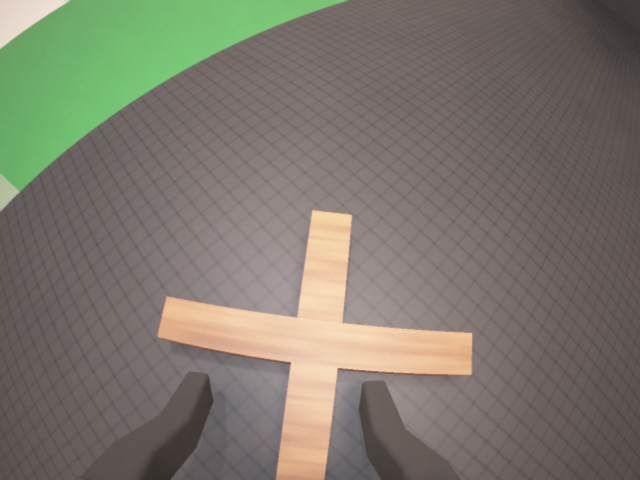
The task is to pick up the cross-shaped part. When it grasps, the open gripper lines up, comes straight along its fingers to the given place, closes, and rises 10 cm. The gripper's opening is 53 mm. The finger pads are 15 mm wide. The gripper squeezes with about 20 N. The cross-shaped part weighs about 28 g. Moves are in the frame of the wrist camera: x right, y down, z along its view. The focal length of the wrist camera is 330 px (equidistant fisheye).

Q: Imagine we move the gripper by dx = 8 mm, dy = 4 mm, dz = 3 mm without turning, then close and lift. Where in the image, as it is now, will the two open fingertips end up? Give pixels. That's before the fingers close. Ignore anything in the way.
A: (236, 397) and (382, 401)

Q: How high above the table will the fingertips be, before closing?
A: 11 mm

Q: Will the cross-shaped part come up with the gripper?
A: Yes

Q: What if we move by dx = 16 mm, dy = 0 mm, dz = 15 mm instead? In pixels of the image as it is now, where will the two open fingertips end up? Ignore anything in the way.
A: (260, 376) and (394, 378)

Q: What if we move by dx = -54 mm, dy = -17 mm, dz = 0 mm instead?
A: (86, 330) and (206, 348)
